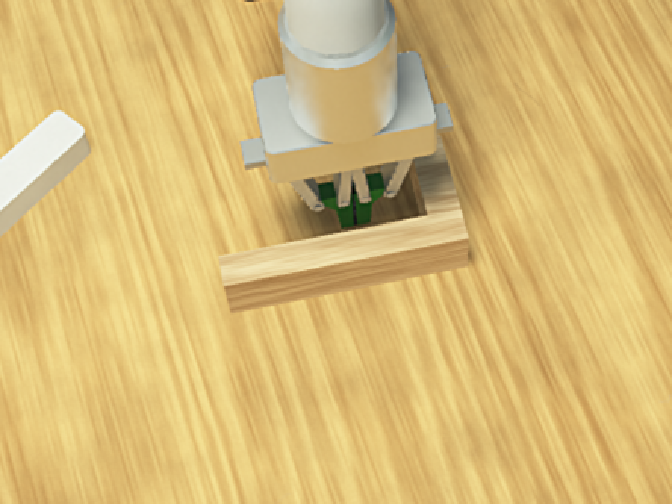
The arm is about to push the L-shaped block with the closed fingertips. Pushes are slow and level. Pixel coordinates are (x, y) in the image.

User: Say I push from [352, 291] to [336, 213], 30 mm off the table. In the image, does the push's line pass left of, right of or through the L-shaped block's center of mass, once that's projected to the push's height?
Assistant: Left of it

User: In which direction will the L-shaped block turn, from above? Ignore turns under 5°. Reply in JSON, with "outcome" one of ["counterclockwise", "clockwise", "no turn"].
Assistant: {"outcome": "clockwise"}
